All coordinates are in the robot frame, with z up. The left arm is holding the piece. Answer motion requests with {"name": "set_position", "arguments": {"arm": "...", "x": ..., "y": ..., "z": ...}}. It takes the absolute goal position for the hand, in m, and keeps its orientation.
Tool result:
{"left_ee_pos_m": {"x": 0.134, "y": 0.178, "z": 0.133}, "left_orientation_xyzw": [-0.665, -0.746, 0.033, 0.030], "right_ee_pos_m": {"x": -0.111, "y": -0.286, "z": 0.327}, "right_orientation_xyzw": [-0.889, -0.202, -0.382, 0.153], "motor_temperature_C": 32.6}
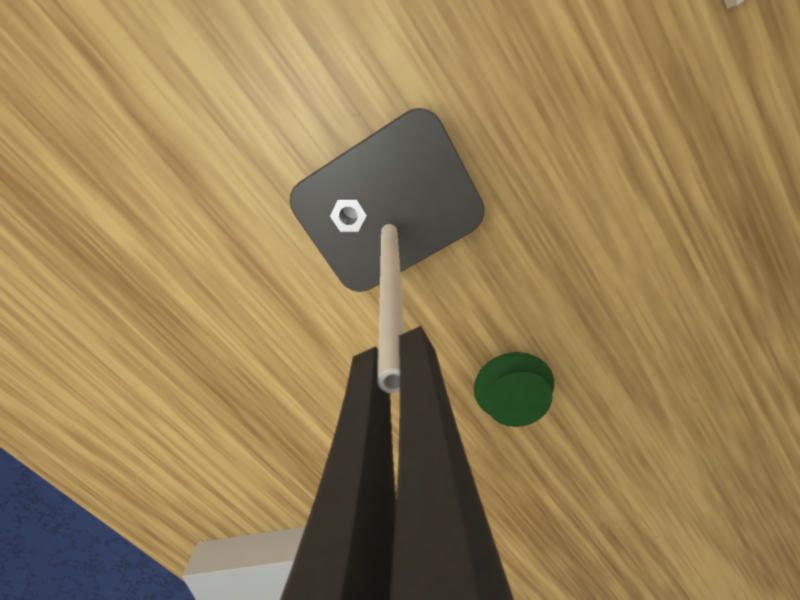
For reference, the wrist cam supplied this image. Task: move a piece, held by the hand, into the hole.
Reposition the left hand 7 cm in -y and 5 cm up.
{"name": "set_position", "arguments": {"arm": "left", "x": 0.134, "y": 0.108, "z": 0.183}}
